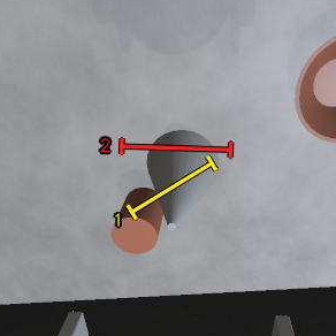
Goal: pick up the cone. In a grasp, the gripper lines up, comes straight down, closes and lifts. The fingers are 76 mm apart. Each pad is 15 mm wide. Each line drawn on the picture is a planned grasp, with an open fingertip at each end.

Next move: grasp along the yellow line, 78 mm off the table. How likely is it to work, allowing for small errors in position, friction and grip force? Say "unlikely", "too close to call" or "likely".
unlikely
